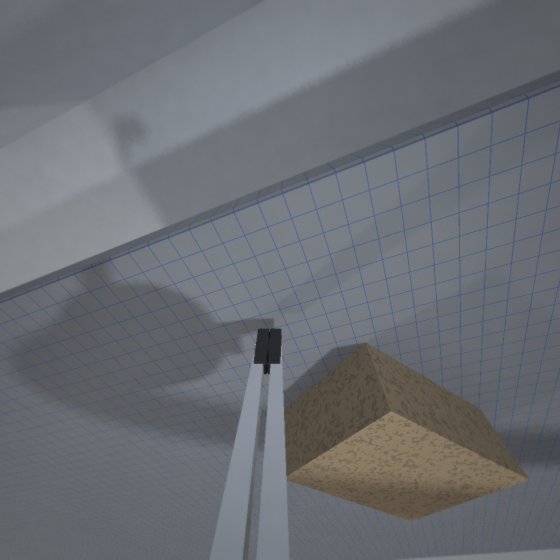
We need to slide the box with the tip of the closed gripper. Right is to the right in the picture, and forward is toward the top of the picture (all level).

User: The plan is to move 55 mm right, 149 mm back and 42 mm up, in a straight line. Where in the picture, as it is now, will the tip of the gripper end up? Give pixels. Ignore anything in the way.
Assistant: [341, 515]

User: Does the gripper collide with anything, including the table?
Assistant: Yes.
